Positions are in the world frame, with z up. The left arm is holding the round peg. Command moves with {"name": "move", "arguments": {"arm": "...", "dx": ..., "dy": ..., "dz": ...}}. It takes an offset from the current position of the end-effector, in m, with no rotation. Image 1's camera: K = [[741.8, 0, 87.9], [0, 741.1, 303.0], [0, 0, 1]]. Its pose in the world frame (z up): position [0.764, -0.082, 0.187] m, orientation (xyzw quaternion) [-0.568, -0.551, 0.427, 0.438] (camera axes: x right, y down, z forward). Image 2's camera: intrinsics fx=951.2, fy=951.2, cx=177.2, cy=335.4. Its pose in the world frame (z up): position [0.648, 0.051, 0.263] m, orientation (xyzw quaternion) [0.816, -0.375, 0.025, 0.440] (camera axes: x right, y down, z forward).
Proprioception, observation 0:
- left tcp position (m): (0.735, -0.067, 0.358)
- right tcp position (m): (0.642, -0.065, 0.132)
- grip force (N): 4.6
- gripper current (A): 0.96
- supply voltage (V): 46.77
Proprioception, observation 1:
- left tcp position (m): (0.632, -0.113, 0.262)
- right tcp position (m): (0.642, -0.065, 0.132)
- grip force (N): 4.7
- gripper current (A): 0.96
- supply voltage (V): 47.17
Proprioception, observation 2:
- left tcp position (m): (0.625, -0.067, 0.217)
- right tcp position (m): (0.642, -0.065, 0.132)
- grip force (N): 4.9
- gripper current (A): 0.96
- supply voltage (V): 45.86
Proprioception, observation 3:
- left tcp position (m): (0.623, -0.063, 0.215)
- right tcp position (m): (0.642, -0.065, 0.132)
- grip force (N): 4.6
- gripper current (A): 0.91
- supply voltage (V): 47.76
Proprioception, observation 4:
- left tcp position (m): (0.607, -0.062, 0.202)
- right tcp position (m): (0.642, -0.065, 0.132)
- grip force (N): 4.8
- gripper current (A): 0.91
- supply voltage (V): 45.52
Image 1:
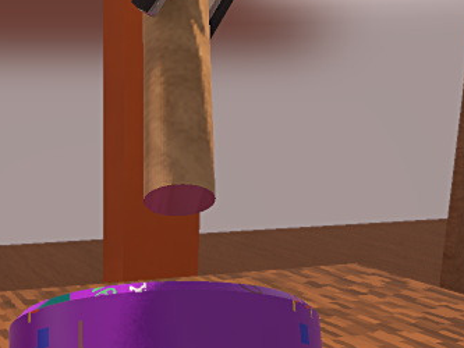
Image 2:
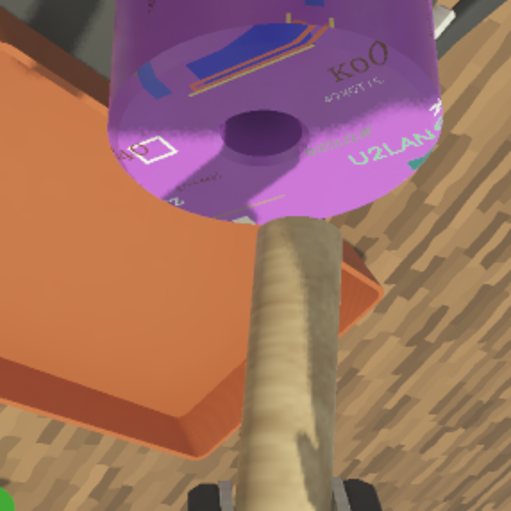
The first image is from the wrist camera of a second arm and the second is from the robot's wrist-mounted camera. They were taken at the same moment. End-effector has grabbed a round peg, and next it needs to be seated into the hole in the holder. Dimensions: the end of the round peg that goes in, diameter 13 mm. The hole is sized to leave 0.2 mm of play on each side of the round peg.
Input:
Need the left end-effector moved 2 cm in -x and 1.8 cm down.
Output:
{"name": "move", "arguments": {"arm": "left", "dx": -0.020, "dy": 0.000, "dz": -0.018}}
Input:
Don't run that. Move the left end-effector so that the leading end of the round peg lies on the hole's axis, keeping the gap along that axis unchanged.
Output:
{"name": "move", "arguments": {"arm": "left", "dx": -0.006, "dy": -0.001, "dz": -0.003}}
